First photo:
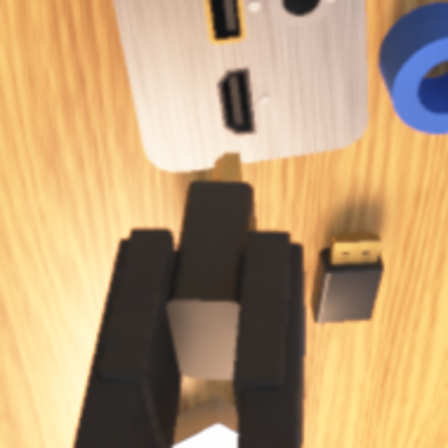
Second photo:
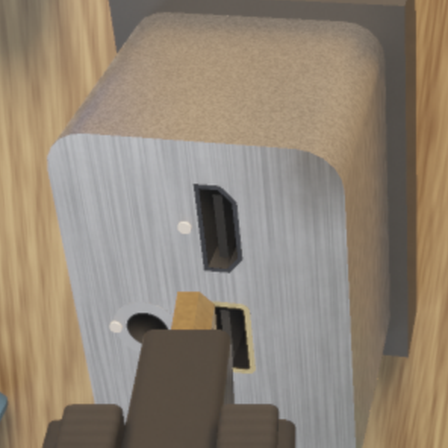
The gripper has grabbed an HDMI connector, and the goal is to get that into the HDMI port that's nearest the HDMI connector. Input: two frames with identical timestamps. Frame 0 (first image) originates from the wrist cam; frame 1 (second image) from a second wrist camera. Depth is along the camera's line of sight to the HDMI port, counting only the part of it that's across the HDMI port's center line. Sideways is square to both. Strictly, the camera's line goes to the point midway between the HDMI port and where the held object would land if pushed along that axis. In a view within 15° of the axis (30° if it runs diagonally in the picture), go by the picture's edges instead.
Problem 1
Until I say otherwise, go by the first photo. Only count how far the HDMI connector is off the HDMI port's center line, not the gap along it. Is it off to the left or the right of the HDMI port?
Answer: left
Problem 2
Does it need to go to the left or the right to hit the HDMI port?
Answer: right
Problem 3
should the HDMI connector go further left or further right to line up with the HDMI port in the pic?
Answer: further right
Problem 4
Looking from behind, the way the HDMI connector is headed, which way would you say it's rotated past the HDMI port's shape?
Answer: Clockwise.
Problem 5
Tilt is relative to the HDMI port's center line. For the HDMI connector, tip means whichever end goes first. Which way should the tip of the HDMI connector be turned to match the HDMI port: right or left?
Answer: Left
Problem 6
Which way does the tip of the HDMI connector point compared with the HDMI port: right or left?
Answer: Right
